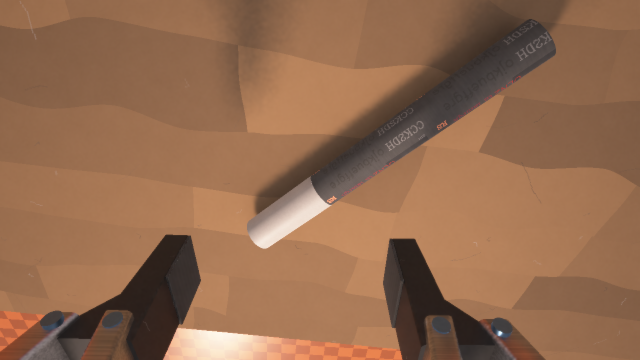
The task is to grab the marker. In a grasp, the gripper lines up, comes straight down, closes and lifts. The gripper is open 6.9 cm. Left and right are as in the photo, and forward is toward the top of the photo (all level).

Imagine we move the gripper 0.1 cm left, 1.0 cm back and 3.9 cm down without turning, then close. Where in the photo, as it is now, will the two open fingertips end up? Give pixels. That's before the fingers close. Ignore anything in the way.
(224, 216) and (367, 219)

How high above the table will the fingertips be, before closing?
0.7 cm

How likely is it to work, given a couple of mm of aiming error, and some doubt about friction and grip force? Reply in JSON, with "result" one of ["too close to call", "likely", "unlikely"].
{"result": "likely"}
